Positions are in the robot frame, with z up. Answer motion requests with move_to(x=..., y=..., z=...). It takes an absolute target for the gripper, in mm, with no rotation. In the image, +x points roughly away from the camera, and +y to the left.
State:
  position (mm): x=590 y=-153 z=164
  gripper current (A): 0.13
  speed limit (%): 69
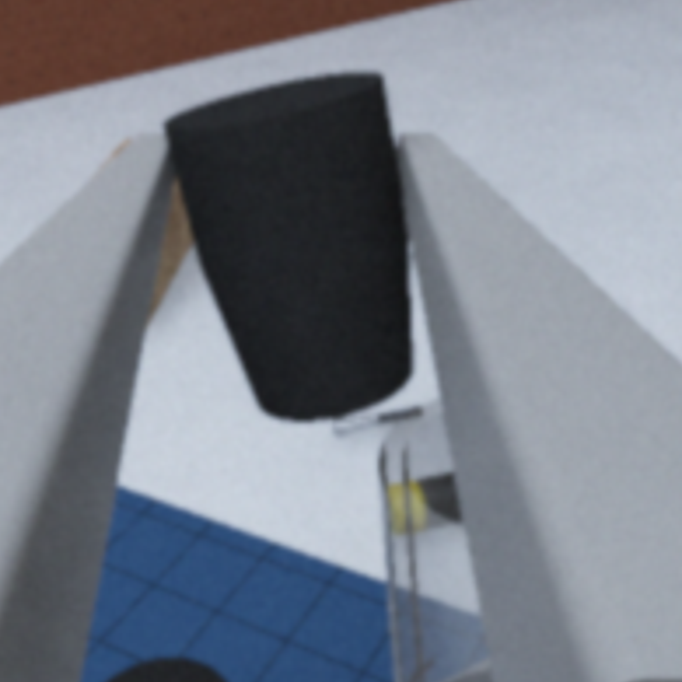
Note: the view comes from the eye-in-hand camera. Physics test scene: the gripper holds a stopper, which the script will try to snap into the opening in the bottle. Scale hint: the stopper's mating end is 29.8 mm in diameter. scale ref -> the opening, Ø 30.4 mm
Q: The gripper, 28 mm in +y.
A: move_to(x=590, y=-125, z=164)

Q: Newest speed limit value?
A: 69%
